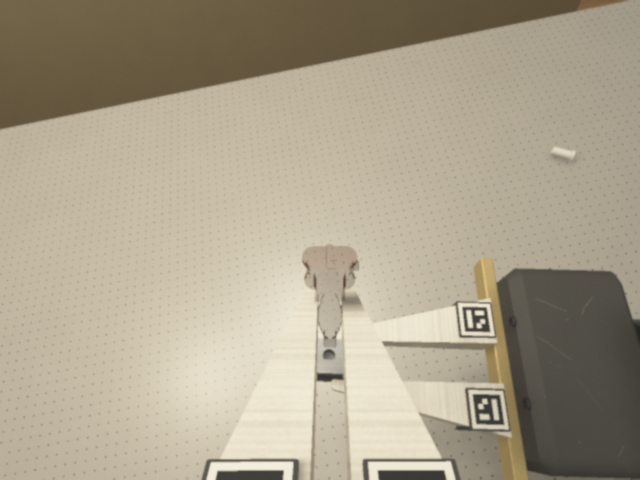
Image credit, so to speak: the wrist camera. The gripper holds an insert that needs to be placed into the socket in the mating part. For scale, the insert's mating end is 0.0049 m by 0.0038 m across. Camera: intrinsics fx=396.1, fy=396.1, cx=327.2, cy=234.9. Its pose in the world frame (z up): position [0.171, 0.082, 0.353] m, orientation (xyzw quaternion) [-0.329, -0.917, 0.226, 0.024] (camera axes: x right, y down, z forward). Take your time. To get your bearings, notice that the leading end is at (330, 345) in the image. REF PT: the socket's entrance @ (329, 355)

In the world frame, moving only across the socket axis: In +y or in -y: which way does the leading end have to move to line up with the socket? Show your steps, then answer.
Move right ≈ 1.5 mm, along [-0.77, 0.61, -0.18]
Move down in the image ≈ 0.3 mm, along [0.62, 0.79, 0.00]
y: 1.5 × 0.61 + 0.3 × 0.79 = 1.2 mm
=> +y
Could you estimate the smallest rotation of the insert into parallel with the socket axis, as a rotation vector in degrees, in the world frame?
[-11, 3, -2]
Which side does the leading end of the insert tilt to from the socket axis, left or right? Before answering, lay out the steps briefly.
Leading end at (330, 345)
50 mm back along its center line: (329, 279)
If it were straight, that would be at (345, 311)
The difference has a component of 15.1 px left
At about 3.67 px/mm, that's 15.1 / 3.67 = 4.1 mm
Its tail end leans asin(4.1 / 50) = 5° that way, so its leading end points right
=> Right
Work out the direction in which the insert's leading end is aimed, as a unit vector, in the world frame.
[0.19, 0.08, -0.98]
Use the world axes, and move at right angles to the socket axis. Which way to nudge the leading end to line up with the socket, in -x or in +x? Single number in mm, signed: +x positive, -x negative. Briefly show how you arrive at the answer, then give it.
Move right ≈ 1.5 mm, along [-0.77, 0.61, -0.18]
Move down in the image ≈ 0.3 mm, along [0.62, 0.79, 0.00]
x: 1.5 × -0.77 + 0.3 × 0.62 = -1.0 mm
=> -1.0
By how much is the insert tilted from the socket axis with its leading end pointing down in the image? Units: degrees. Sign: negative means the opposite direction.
11
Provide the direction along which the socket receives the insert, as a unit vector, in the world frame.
[0.14, -0.12, -0.98]
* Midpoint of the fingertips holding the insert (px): (329, 299)
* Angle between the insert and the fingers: 66°
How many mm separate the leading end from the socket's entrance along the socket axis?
Unclear when looking along the axis: about 20 to 39 mm. A look from the side would help.
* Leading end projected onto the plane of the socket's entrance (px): (325, 354)
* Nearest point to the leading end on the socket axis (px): (334, 345)
